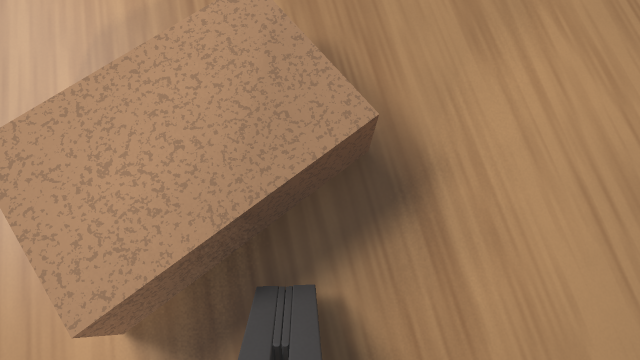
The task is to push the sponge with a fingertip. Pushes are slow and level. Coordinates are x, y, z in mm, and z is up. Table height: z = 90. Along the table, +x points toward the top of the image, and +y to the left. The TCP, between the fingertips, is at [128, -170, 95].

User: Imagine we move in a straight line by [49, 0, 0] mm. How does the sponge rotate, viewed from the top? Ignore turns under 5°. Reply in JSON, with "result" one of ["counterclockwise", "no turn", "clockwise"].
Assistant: {"result": "counterclockwise"}

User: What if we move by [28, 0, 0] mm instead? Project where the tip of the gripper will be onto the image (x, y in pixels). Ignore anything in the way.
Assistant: [289, 213]
